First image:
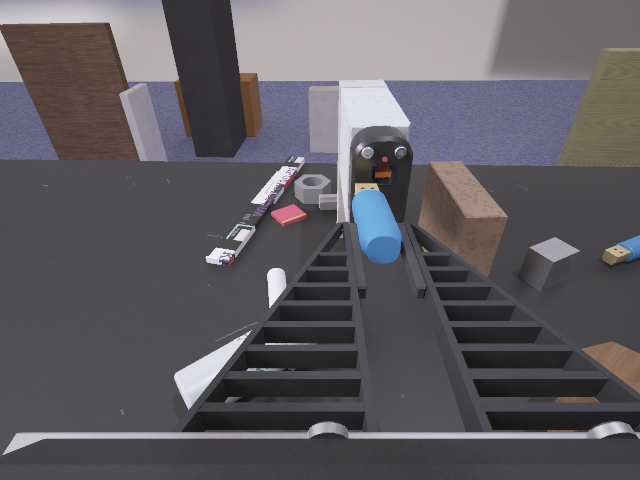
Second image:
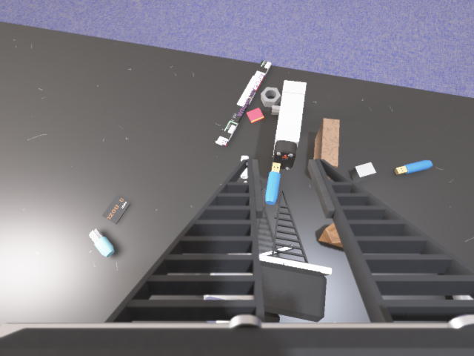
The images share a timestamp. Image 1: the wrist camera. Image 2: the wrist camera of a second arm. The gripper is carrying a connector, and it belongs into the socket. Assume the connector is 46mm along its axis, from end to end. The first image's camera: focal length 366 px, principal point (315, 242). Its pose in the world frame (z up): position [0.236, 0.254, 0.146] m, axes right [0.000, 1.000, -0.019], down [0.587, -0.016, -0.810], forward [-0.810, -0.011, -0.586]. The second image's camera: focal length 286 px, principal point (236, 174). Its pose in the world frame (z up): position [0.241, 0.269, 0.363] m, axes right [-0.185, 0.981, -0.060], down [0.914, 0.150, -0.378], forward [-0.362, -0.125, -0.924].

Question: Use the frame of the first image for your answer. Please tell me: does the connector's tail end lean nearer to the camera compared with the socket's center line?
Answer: yes

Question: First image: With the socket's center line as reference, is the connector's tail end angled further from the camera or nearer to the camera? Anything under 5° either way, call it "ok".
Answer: nearer

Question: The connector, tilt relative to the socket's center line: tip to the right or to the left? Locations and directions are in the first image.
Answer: left

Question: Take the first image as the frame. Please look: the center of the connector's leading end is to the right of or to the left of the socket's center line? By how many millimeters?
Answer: left, 8 mm

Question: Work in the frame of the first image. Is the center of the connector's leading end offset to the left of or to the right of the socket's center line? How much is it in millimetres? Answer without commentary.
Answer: left, 8 mm
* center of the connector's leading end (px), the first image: (365, 192)
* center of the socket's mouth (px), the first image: (383, 175)
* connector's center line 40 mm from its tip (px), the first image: (380, 240)
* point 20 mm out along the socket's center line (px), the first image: (391, 200)
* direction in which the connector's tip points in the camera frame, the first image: [0.01, -0.46, 0.89]
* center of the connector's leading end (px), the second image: (276, 164)
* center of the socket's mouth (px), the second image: (284, 158)
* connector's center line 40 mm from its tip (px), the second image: (271, 197)
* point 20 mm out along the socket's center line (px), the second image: (282, 175)
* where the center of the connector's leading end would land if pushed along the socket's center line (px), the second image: (277, 158)
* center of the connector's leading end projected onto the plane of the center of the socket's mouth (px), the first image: (363, 183)

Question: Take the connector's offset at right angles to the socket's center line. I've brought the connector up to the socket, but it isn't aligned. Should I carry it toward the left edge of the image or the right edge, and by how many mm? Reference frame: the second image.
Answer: The right edge, 8 mm

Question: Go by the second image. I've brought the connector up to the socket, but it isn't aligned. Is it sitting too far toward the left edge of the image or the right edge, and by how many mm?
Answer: The left edge, 8 mm

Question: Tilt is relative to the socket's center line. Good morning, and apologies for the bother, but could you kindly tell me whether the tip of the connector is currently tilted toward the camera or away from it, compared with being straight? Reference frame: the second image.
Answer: Away

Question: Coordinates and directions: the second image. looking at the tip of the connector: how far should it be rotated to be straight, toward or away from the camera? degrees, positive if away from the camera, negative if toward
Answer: -8°
